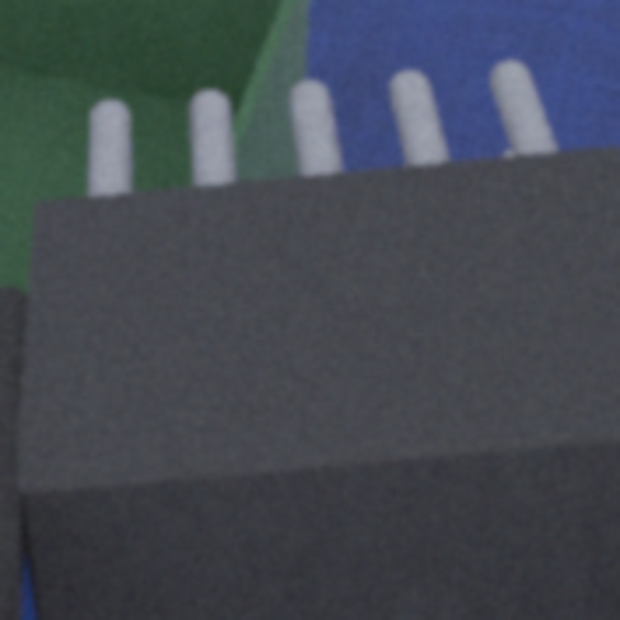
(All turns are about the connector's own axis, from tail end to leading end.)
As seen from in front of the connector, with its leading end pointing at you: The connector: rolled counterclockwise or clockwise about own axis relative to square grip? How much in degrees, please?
clockwise, 7°
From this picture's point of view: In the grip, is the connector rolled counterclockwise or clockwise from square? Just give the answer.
counterclockwise
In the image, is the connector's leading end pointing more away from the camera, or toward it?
away
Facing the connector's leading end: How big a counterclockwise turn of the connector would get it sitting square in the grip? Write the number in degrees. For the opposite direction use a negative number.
7
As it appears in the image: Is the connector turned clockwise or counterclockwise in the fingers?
counterclockwise
